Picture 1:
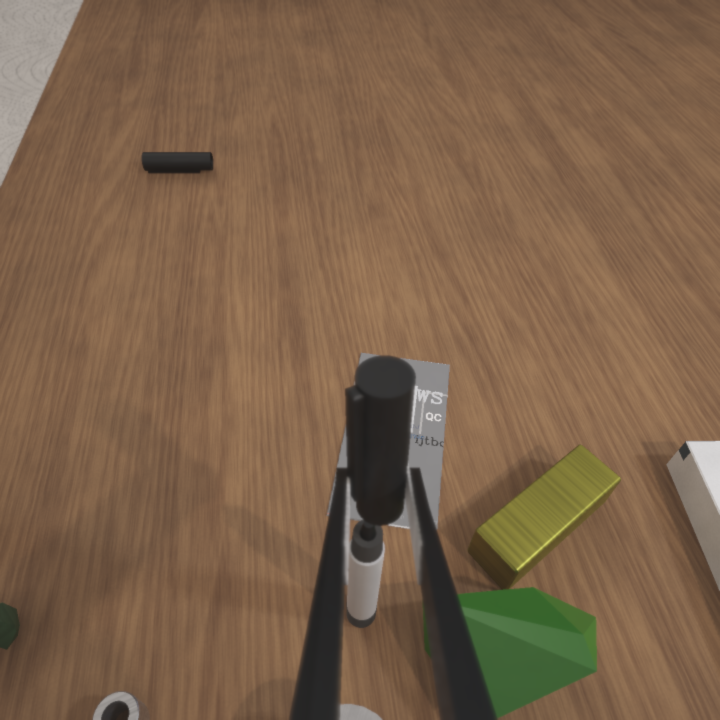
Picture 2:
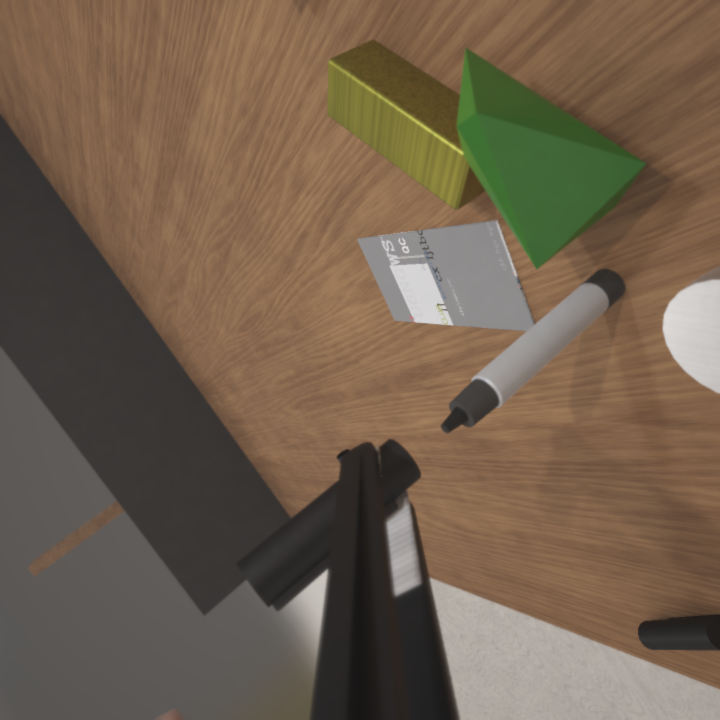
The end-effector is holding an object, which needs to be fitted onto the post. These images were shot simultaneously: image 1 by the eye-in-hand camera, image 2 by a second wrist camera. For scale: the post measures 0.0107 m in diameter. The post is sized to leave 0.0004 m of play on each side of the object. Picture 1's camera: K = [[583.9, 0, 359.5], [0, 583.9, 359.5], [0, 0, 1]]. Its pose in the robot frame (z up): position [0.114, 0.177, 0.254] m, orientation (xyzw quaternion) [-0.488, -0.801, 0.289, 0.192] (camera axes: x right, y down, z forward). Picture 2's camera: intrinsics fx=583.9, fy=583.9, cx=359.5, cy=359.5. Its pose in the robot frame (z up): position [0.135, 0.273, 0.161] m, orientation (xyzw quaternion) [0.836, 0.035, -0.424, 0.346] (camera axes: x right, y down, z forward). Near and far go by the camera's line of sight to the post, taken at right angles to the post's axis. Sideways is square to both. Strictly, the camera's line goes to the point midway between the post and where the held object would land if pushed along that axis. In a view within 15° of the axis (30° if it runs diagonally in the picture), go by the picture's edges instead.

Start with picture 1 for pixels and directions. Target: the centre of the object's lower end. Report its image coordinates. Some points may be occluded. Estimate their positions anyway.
[379, 505]

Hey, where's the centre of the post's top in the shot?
[368, 523]

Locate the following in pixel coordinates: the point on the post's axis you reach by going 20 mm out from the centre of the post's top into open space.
[371, 491]

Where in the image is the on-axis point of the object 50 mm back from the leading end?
[385, 379]

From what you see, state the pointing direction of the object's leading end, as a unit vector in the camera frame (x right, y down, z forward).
[0.00, 0.73, 0.68]

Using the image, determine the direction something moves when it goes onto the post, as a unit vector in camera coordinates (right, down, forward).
[-0.03, 0.65, 0.76]

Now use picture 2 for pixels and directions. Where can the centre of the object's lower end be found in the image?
[405, 458]

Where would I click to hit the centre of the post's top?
[444, 429]

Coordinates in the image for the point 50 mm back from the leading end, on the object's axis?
[256, 581]

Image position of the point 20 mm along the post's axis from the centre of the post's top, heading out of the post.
[396, 471]

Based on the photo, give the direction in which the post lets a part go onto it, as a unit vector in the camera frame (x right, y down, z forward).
[0.73, -0.55, 0.40]

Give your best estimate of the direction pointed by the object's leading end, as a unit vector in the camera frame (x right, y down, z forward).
[0.77, -0.57, 0.29]

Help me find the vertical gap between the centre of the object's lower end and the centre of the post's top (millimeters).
16.5 mm

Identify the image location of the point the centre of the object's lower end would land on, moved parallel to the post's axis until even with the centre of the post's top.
[445, 422]

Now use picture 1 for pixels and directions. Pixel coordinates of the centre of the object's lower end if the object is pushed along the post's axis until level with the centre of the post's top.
[377, 530]

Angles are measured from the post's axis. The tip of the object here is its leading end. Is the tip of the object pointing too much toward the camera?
Yes

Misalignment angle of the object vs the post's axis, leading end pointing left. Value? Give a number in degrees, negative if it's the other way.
-2.2

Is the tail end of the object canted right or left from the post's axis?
Left

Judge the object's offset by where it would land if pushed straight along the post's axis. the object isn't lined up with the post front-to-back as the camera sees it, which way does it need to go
back, away from the camera

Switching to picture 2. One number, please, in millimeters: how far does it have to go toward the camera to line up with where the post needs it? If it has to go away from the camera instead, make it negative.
-3.1 mm

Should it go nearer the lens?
No
